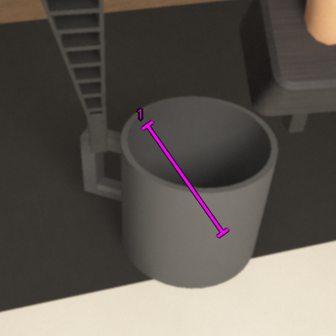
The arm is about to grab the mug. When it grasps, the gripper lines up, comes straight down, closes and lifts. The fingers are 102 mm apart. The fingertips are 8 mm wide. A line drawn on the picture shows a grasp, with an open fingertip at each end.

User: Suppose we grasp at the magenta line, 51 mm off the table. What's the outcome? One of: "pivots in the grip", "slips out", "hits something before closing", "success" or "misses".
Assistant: success
